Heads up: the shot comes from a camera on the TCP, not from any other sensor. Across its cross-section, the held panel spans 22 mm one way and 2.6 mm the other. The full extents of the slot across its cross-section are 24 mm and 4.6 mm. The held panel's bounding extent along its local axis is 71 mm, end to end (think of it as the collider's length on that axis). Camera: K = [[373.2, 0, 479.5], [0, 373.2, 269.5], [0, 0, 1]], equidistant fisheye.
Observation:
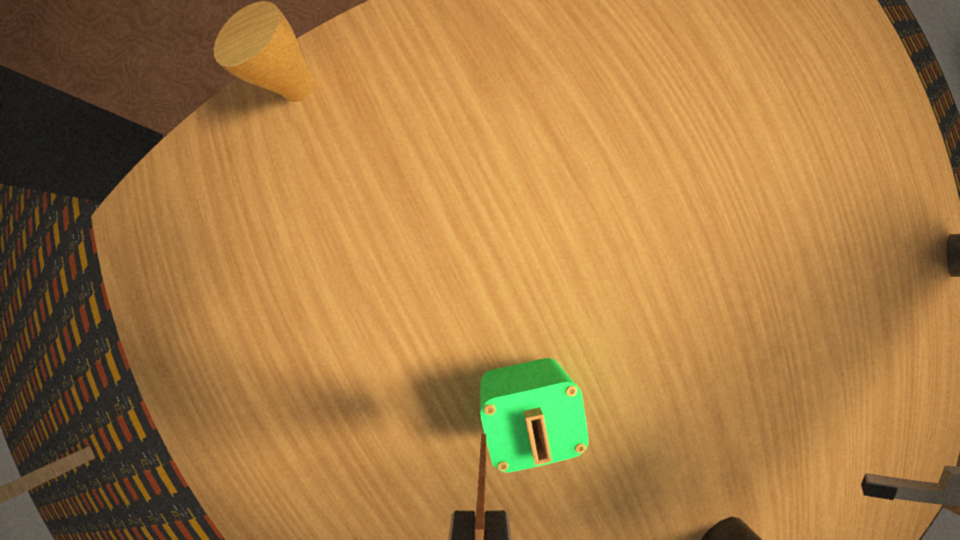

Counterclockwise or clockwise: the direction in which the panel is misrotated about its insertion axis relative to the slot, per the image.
clockwise
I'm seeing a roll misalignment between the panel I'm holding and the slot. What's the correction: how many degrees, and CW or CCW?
12° CCW
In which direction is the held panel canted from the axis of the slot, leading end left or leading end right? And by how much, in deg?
2° right
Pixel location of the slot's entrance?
x=539, y=440
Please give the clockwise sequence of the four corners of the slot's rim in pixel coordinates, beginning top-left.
x=530, y=421, x=539, y=419, x=547, y=459, x=538, y=461
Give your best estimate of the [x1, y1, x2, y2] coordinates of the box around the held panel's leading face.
[481, 433, 486, 471]
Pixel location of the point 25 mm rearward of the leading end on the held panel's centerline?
x=482, y=480
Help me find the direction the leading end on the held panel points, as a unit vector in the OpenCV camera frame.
[0.03, -0.02, 1.00]
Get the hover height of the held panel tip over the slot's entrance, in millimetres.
6.7
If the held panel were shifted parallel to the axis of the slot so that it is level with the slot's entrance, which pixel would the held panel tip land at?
x=483, y=446
